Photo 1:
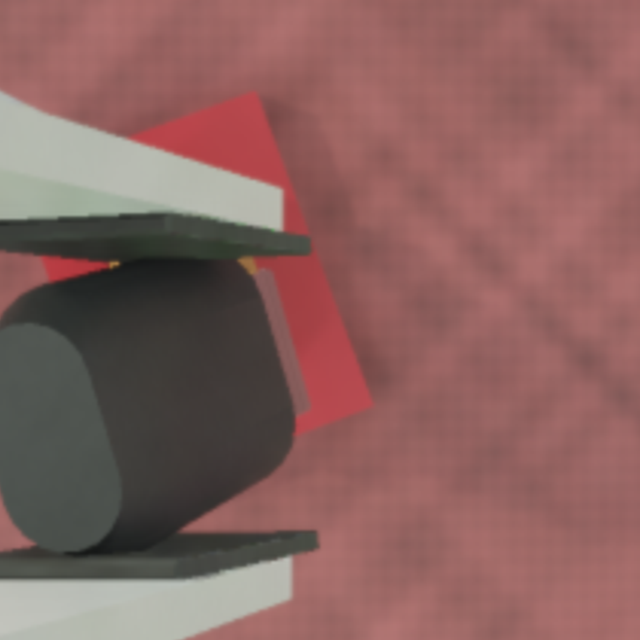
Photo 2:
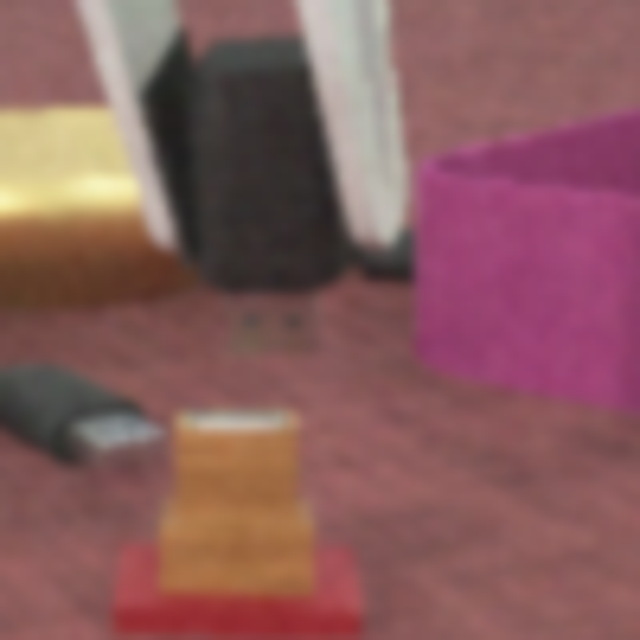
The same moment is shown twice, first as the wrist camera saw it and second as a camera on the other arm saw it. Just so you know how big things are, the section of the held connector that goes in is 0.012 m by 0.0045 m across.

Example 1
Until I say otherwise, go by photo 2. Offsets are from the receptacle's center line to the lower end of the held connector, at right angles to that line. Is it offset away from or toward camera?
Away
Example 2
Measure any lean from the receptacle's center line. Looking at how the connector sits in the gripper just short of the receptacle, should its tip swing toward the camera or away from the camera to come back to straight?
Its tip should swing 21° toward the camera.
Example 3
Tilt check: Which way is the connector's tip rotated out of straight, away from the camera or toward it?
The tip is rotated 21° away from the camera.
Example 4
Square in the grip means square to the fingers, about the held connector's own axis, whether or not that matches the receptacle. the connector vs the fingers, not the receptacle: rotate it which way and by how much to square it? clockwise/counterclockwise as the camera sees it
clockwise, 13°
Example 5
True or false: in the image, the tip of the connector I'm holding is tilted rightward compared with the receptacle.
True
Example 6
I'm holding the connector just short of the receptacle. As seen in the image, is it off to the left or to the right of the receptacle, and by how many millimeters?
To the right, 5.1 mm
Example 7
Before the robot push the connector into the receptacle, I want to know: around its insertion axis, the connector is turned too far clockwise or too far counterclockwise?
Too far clockwise
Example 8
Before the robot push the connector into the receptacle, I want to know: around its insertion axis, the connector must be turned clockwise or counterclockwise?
Counterclockwise
